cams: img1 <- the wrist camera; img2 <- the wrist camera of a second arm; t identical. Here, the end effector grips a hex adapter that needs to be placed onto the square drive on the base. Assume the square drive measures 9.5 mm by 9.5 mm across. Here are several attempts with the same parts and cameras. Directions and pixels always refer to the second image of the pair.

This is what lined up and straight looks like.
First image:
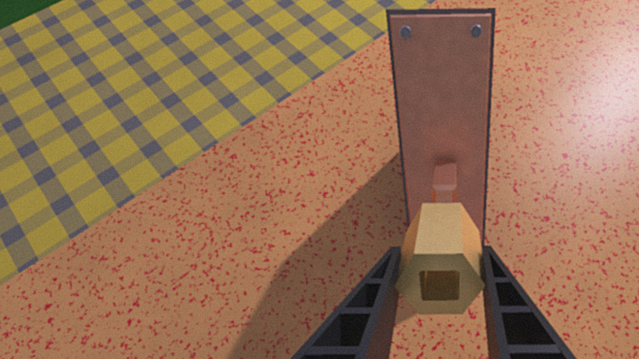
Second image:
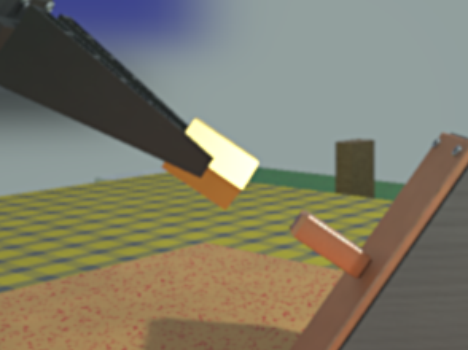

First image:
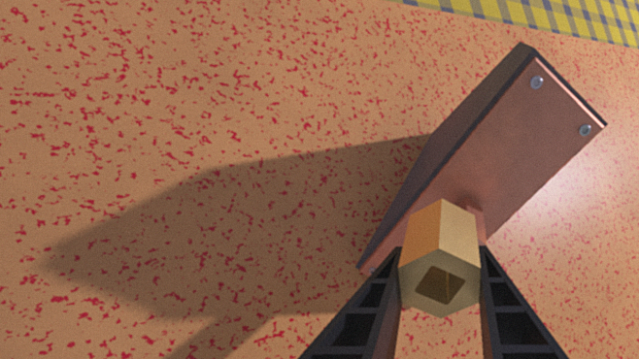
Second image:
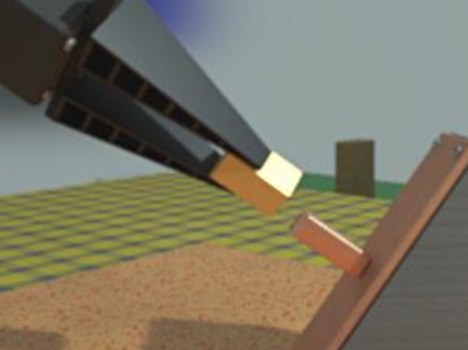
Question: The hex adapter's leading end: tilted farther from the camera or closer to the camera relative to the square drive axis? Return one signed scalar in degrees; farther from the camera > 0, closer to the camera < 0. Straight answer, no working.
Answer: 0
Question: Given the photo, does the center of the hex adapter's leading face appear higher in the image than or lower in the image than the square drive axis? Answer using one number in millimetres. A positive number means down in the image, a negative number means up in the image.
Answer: -5.3
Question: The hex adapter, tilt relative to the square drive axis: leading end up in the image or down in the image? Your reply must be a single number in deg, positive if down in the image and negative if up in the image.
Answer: 1
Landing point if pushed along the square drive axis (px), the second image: (298, 204)

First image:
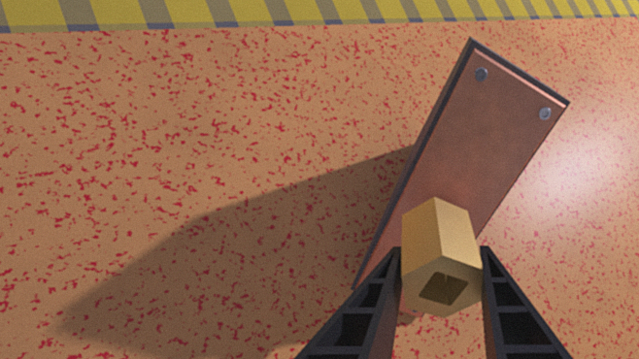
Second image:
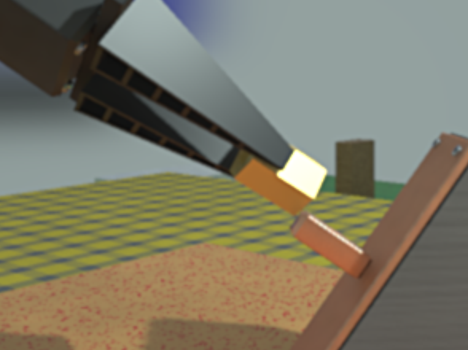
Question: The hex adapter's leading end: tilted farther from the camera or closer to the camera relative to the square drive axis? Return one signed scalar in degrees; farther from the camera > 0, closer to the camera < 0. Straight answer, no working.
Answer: 9
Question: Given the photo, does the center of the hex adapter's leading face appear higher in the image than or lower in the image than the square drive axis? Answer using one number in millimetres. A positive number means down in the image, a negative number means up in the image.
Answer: -11.6
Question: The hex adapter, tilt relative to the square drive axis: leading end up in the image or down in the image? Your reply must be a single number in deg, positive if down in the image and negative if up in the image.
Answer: -2
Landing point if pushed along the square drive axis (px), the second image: (311, 192)

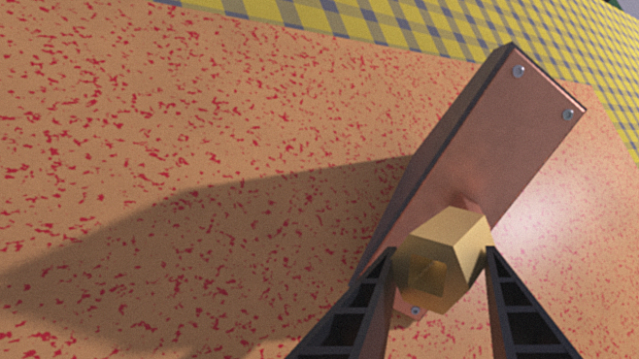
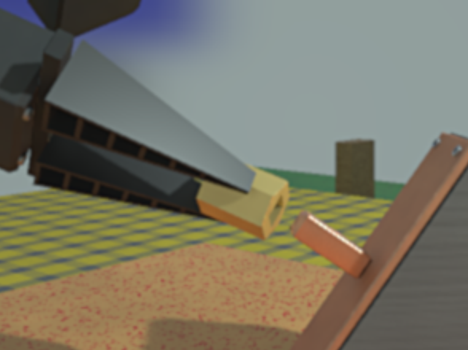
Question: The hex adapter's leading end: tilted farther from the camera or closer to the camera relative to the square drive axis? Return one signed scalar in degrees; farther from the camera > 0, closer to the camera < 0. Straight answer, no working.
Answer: -25
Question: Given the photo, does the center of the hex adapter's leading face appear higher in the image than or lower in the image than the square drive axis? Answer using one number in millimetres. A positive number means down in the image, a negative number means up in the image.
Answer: 1.0
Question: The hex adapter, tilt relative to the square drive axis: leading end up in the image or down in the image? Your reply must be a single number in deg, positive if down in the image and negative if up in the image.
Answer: -10
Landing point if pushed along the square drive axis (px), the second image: (292, 221)
